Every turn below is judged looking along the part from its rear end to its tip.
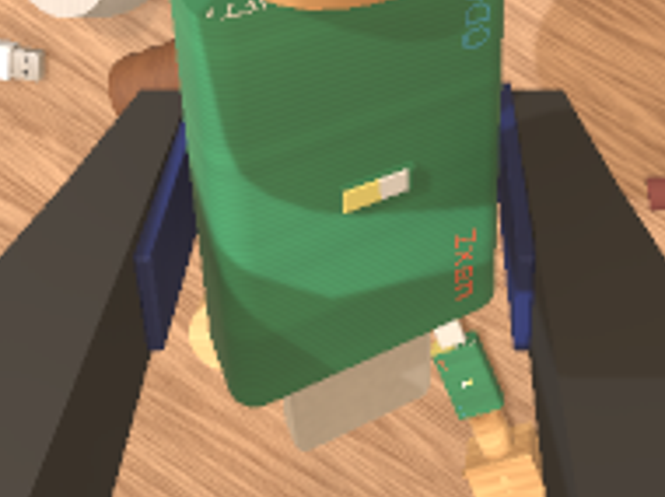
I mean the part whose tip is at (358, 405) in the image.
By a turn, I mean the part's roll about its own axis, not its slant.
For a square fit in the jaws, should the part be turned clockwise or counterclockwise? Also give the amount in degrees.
Clockwise, 27°
